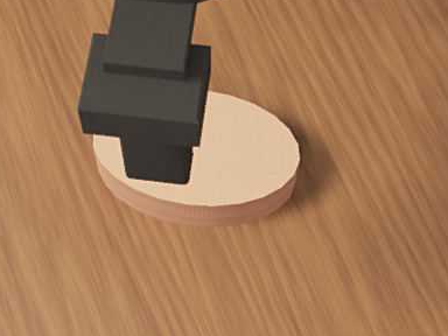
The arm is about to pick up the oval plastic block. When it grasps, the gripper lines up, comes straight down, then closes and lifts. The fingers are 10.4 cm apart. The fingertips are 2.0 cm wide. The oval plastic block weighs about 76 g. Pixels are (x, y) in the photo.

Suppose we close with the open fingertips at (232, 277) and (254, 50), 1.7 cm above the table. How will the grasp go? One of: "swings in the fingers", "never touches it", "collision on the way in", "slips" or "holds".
holds
